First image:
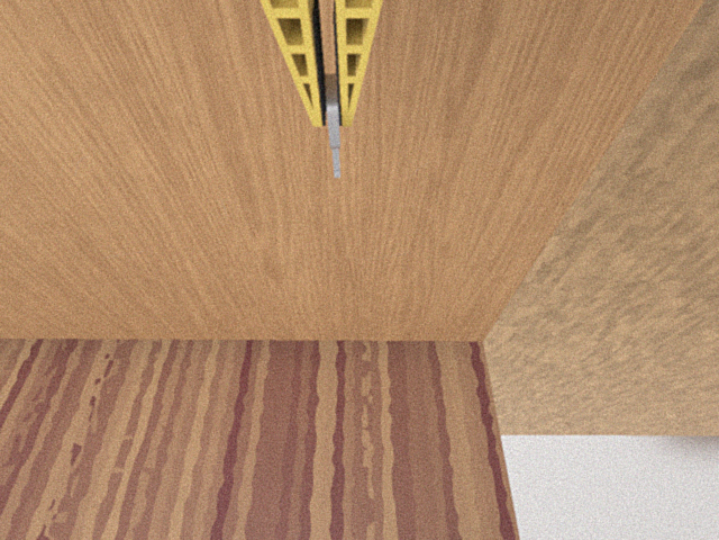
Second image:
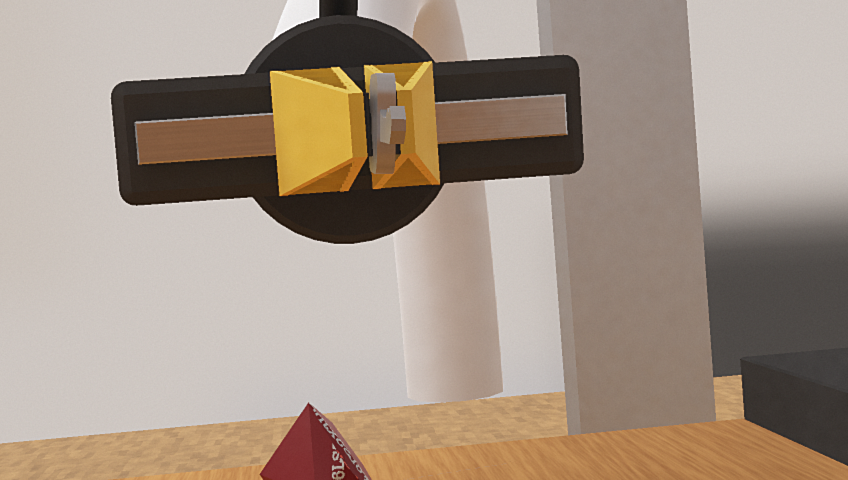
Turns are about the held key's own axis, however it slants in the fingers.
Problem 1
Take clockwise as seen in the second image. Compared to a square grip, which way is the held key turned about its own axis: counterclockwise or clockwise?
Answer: Clockwise

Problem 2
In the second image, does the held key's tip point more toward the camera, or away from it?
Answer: Toward
